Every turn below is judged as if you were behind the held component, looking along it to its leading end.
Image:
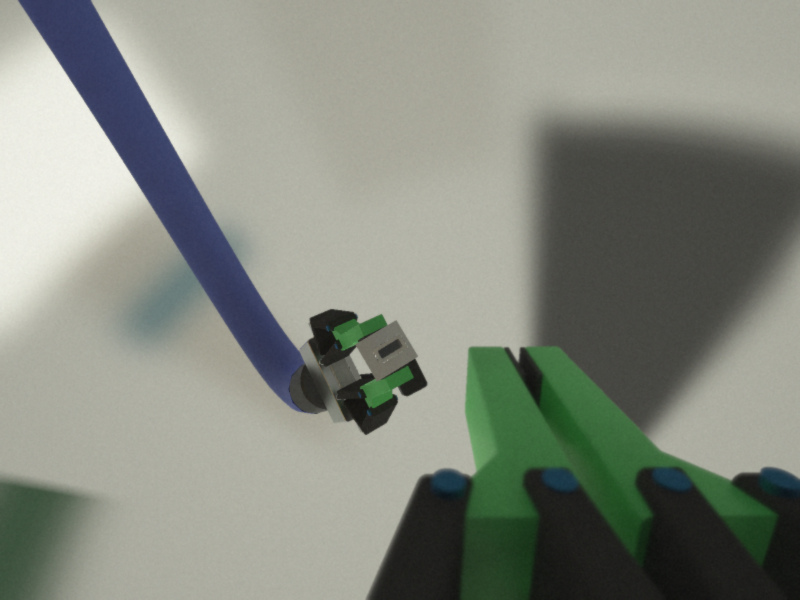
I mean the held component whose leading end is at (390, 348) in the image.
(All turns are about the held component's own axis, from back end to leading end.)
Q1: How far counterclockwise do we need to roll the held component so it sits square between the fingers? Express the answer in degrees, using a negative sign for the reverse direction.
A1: +4
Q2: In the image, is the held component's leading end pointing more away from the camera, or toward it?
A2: toward
